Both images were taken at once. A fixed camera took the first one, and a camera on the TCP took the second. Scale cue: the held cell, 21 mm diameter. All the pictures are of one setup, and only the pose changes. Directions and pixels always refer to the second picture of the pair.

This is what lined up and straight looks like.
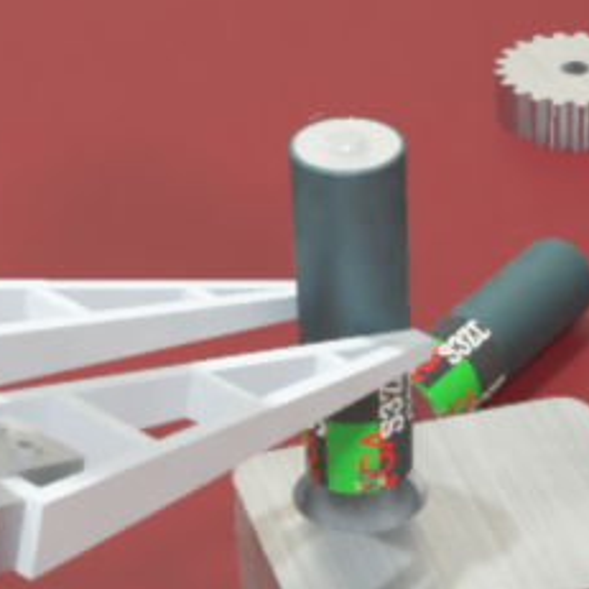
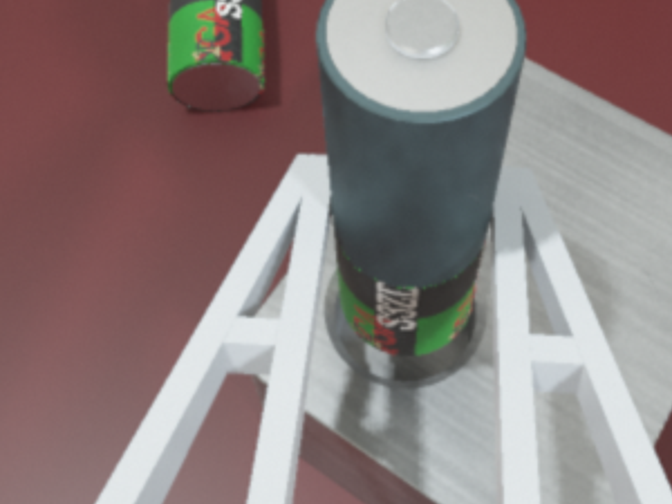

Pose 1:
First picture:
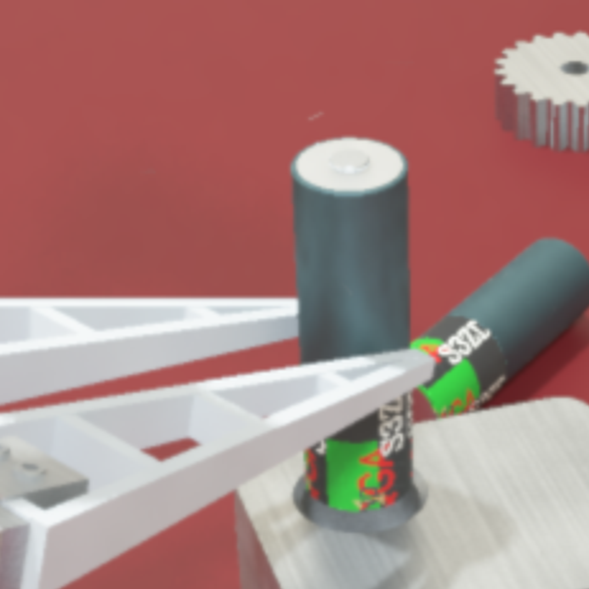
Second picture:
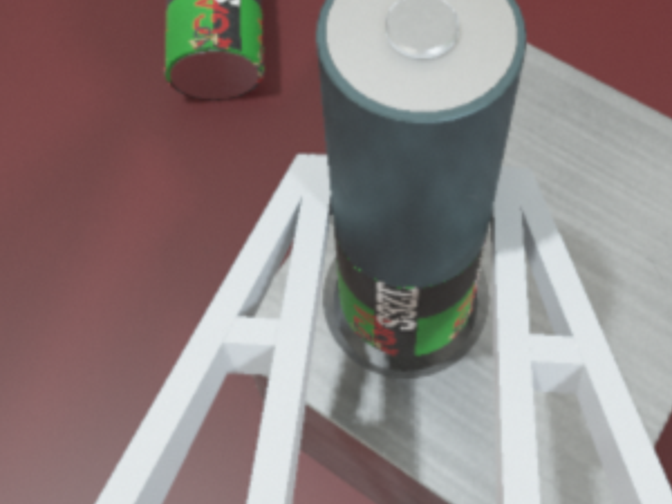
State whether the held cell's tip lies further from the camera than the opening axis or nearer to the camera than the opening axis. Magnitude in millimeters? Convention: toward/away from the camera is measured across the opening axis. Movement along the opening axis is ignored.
0.4 mm nearer
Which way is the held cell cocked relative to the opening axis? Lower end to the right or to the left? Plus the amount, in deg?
0°
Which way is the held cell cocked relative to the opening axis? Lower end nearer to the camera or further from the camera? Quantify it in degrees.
0°
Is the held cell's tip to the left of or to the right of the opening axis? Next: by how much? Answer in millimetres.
0.1 mm right
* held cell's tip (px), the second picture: (406, 290)
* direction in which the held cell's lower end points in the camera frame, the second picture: [-0.02, 0.55, 0.83]
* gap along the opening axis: 3.2 mm

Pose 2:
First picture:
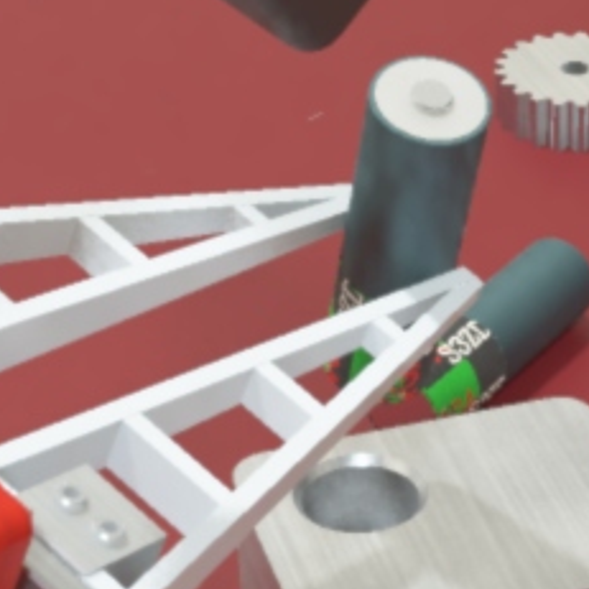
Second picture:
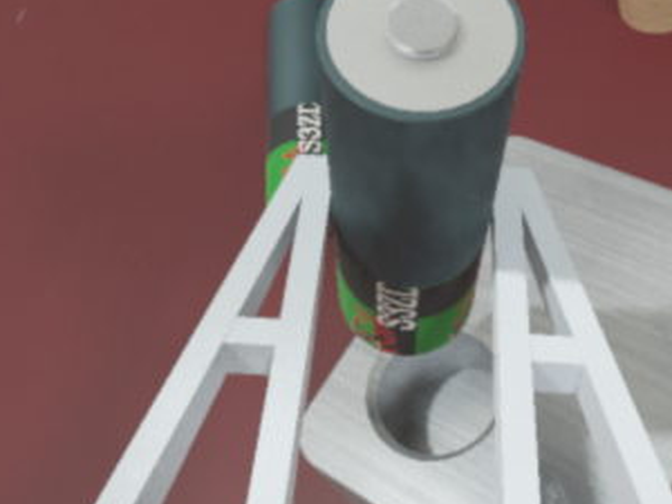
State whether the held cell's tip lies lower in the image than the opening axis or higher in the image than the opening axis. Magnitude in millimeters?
2.0 mm higher
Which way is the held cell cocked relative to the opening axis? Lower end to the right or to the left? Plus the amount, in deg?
18° left
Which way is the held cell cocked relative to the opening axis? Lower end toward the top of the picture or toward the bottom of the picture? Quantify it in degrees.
8° up
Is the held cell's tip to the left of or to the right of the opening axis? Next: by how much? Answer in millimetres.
3.8 mm right
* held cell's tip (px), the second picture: (406, 290)
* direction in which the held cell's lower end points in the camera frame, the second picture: [-0.02, 0.55, 0.83]
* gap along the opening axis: 31.0 mm
